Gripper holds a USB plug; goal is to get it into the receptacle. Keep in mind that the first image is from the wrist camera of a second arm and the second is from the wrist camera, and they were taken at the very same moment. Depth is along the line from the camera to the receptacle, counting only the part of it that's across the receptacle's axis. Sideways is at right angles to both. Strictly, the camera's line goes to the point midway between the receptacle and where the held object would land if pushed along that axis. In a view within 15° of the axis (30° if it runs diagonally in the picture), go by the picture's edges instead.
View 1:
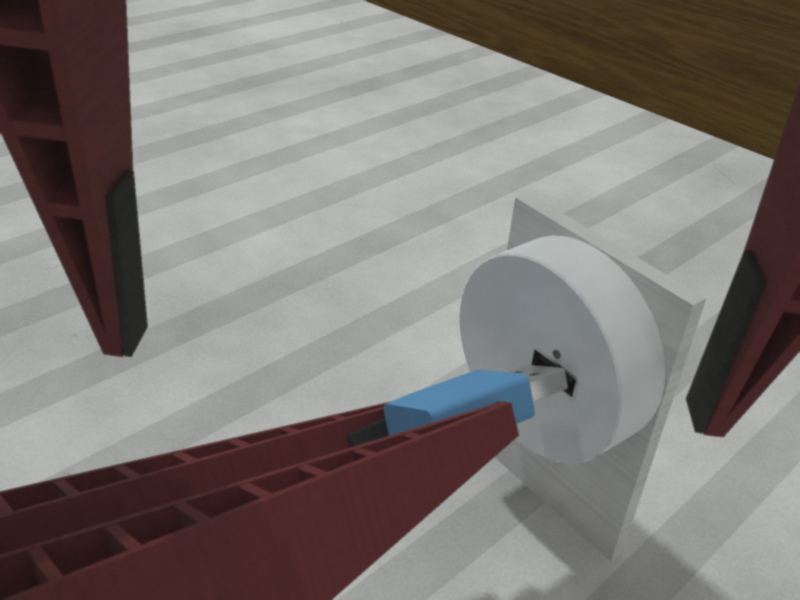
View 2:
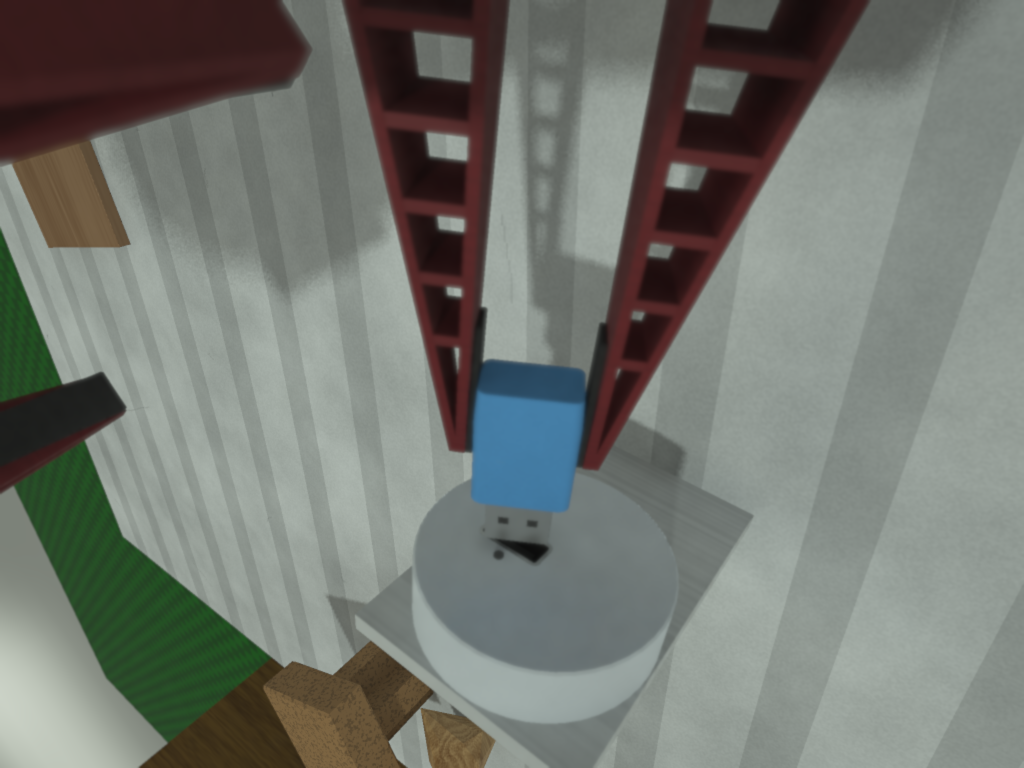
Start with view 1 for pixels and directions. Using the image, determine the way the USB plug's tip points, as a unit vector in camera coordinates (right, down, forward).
[0.81, -0.22, 0.55]
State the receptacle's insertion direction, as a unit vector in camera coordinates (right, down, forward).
[0.79, -0.31, 0.52]
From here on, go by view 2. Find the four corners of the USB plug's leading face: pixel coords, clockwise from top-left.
[486, 519], [548, 526], [547, 545], [483, 538]
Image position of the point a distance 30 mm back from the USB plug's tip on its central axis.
[529, 414]
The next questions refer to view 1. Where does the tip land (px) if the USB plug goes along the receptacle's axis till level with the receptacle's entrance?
[553, 373]
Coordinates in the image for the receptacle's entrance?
[553, 372]
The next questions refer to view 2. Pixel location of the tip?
[516, 532]
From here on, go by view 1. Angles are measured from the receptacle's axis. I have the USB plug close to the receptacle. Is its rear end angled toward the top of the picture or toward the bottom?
Top
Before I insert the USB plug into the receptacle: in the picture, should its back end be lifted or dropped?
Dropped
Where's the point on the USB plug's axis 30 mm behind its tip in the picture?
[438, 418]
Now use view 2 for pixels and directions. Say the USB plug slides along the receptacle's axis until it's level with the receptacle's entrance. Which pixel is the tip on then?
[515, 539]
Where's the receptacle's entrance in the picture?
[515, 539]
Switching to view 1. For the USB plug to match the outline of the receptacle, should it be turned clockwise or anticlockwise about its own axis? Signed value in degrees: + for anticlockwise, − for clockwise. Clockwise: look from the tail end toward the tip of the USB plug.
-31.6
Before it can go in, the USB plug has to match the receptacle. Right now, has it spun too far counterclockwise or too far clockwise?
counterclockwise
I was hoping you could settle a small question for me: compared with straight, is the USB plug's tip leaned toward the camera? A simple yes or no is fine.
No
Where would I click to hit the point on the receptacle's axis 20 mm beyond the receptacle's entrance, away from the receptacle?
[484, 408]
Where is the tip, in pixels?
[546, 376]
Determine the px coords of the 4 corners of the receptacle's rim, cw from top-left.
[534, 348], [576, 380], [572, 398], [530, 366]
